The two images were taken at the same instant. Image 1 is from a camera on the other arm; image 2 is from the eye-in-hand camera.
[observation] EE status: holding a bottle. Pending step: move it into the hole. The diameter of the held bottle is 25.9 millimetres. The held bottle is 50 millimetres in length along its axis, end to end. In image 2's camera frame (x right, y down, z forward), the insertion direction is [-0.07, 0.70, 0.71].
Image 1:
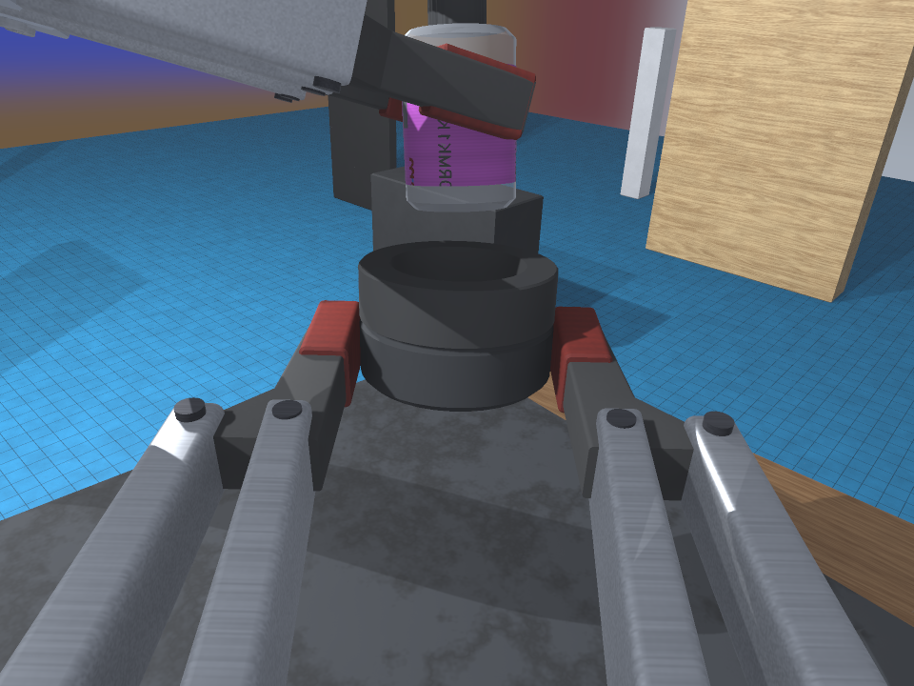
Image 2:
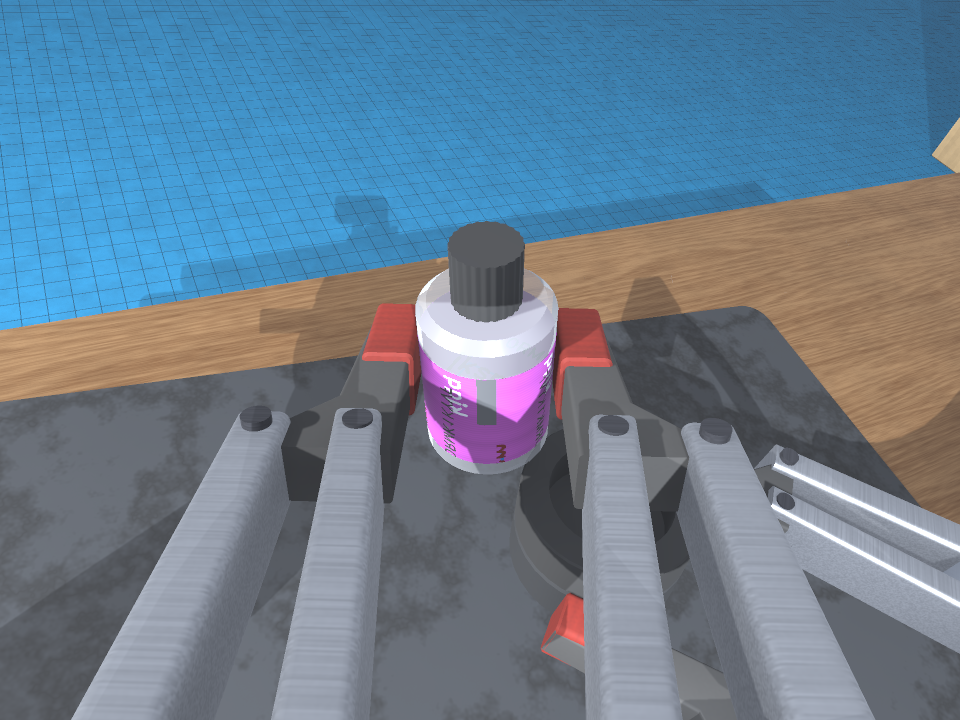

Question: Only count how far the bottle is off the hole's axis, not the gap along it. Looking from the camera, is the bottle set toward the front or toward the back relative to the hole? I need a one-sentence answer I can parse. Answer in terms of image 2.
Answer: It is set toward the back.

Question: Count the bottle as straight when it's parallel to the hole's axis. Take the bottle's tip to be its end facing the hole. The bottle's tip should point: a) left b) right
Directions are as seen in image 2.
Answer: a

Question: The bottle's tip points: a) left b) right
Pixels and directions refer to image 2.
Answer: b

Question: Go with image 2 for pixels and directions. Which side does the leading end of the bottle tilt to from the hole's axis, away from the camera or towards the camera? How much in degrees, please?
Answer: away, 2 degrees

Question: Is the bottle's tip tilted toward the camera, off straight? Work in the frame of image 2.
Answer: No.
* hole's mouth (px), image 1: [458, 262]
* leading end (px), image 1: [461, 207]
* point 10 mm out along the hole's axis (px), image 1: [460, 212]
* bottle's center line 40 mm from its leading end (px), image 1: [457, 23]
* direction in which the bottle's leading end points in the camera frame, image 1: [0.02, 0.96, 0.29]
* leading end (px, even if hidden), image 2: [487, 430]
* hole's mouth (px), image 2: [612, 493]
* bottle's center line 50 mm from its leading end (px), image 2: [486, 245]
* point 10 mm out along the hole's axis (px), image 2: [622, 465]
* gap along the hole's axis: 5.9 mm
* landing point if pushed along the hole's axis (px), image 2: [485, 447]
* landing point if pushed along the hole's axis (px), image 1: [460, 231]
